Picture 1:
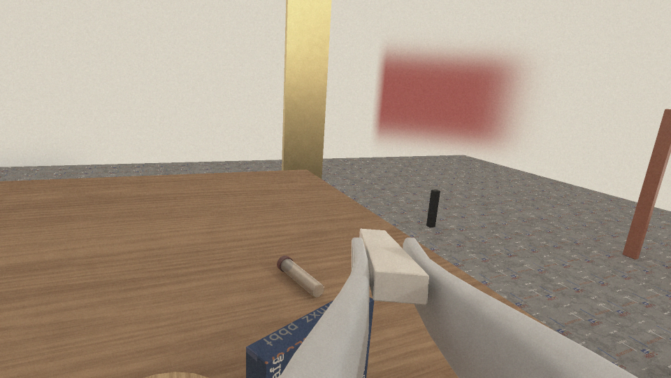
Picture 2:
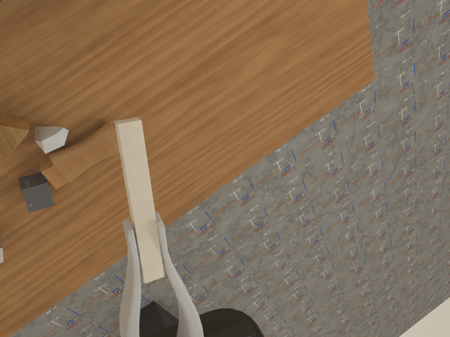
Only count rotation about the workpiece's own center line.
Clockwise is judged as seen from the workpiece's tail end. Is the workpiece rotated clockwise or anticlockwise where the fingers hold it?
clockwise

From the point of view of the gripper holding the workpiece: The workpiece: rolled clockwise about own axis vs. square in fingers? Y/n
yes

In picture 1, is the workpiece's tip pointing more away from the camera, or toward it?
away

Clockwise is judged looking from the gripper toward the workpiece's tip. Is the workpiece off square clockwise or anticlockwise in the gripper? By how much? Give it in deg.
clockwise, 4°

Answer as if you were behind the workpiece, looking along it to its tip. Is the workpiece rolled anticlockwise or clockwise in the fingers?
clockwise
